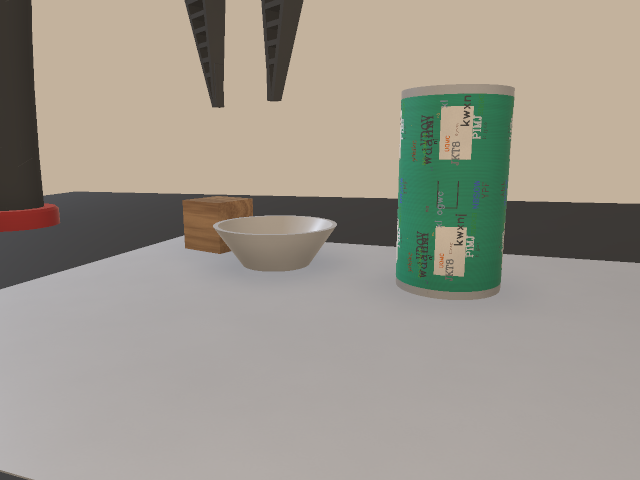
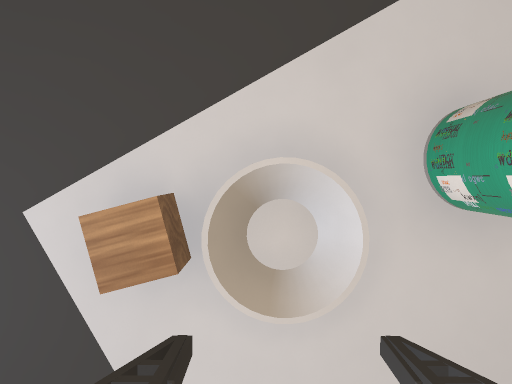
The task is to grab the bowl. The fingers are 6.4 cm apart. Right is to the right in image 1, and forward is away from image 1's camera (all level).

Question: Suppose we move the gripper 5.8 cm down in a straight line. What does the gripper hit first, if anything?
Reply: Nothing
